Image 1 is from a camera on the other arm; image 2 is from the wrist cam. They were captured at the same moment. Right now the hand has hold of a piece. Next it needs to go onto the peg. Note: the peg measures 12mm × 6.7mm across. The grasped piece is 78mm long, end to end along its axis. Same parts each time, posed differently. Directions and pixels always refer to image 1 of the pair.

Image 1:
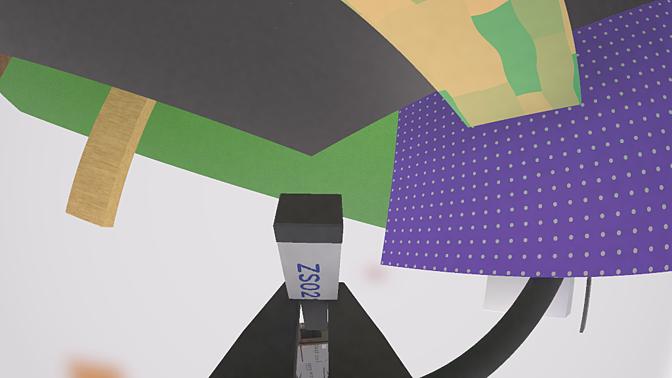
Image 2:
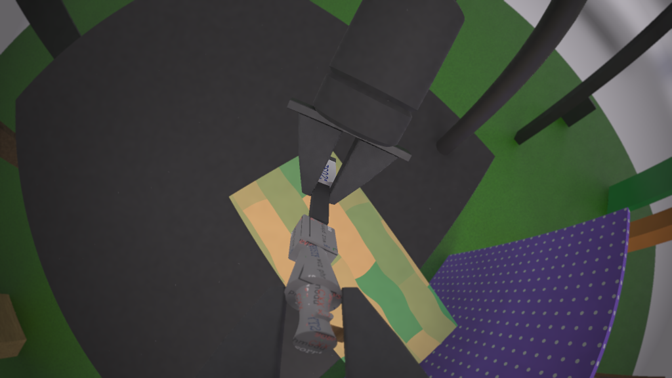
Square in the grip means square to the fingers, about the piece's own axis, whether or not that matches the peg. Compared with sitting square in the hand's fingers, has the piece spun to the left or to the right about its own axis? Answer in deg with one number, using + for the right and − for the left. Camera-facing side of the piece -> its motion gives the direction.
31
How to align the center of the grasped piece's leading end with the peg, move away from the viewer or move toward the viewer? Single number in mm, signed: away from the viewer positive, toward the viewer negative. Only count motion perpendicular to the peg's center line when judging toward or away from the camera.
0.8
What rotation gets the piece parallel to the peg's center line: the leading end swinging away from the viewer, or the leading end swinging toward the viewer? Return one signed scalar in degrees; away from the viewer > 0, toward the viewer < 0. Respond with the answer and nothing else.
-11
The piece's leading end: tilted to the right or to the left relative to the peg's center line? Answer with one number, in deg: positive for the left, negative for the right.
-2
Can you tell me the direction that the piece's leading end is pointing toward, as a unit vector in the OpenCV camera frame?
[0.04, -0.90, -0.44]
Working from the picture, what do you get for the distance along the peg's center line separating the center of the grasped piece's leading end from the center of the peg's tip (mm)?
10.6 mm

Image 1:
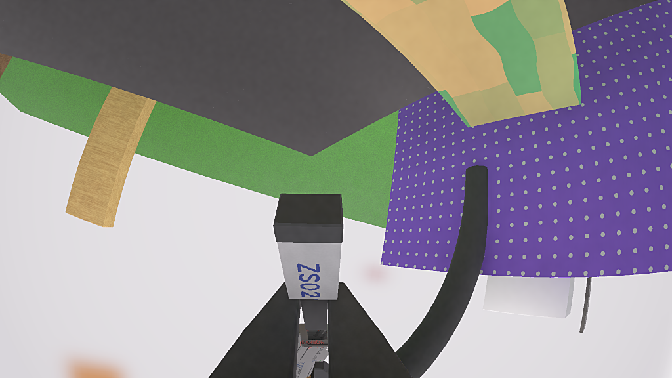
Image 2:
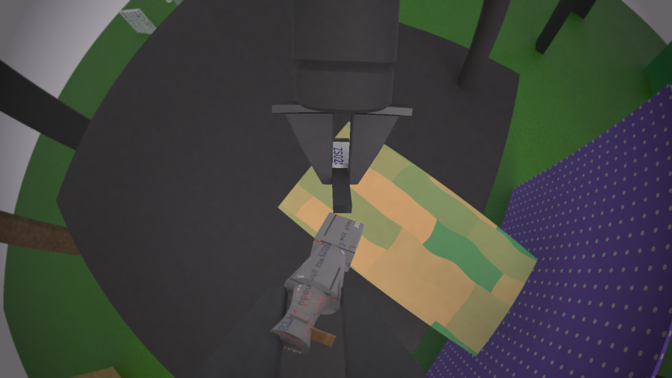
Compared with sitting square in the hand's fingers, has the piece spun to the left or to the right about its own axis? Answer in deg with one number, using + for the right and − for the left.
12
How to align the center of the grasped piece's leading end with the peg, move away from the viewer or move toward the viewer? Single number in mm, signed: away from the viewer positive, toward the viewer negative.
-0.2
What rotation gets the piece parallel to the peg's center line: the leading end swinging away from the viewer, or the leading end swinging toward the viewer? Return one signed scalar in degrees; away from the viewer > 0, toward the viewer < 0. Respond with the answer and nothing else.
-8
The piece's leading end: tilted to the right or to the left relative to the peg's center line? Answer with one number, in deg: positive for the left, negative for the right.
-20
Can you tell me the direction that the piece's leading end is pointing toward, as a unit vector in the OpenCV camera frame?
[0.35, -0.84, -0.43]
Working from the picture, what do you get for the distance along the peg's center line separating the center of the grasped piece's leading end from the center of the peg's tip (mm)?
17.1 mm

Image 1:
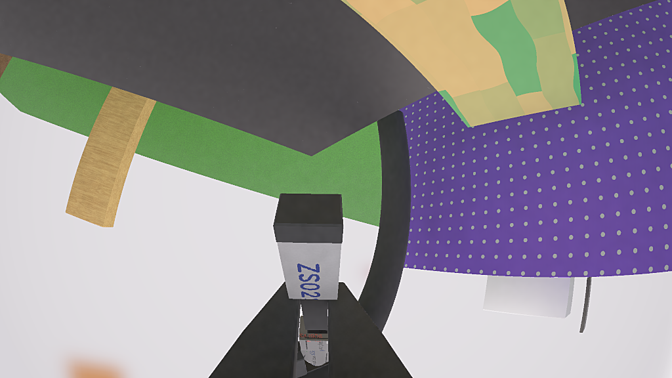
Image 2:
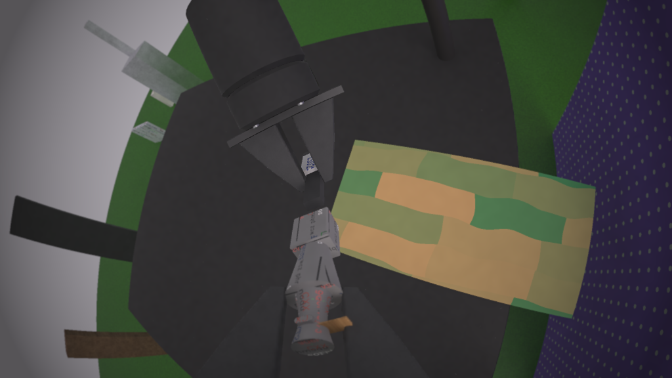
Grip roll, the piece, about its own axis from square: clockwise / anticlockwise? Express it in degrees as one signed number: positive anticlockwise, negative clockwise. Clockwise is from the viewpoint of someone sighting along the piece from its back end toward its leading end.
25
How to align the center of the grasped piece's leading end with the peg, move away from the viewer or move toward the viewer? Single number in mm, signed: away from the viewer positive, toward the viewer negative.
-4.2
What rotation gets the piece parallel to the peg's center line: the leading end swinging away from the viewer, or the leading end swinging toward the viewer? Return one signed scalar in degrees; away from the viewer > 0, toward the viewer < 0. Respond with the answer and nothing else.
2
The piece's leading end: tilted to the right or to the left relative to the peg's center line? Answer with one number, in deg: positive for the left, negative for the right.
-2
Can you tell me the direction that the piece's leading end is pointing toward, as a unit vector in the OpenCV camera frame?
[0.06, -0.77, -0.63]
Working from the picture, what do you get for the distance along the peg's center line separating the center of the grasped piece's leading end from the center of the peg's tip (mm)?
15.8 mm

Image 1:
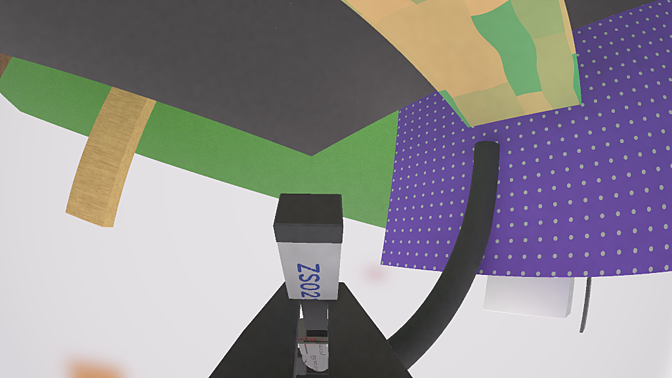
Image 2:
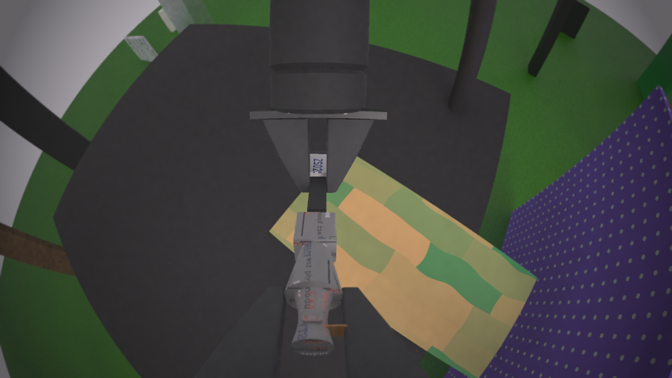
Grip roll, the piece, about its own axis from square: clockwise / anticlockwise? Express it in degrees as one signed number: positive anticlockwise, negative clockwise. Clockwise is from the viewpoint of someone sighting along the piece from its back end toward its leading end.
0
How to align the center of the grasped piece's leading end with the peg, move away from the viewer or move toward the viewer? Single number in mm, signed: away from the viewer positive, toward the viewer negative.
0.0
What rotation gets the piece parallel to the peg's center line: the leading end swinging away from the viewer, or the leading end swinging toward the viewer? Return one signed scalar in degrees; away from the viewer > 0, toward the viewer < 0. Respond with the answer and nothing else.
0
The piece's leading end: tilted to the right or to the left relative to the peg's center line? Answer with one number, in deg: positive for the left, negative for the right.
0
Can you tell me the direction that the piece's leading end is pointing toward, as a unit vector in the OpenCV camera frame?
[0.03, -0.79, -0.61]
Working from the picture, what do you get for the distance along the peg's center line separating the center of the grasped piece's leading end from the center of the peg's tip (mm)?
10.2 mm

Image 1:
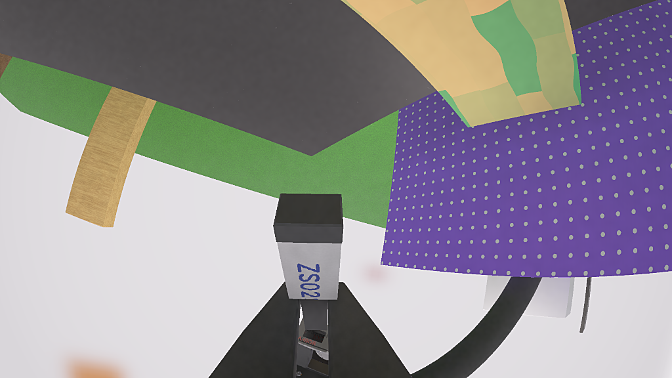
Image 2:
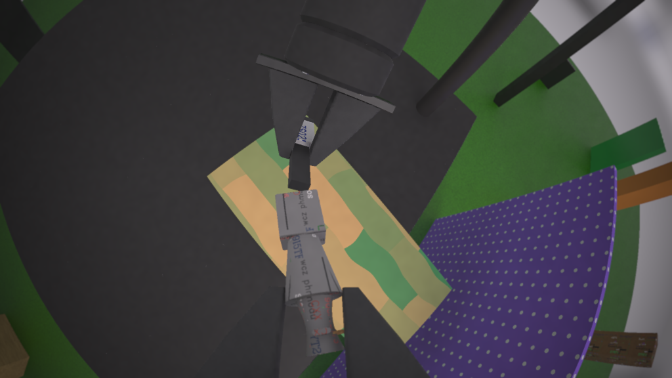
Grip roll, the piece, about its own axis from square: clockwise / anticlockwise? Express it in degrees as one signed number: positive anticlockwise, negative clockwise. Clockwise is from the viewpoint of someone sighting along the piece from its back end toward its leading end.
-2
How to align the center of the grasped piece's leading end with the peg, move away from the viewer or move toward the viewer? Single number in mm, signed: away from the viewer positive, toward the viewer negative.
0.6
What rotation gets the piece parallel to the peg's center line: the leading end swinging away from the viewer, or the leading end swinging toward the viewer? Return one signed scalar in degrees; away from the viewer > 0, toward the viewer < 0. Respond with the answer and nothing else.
9
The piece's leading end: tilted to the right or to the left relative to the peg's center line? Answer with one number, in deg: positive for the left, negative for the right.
12
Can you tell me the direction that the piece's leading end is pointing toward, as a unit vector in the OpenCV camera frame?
[-0.16, -0.66, -0.73]
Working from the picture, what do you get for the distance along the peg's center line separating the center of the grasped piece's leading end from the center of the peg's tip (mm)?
13.8 mm
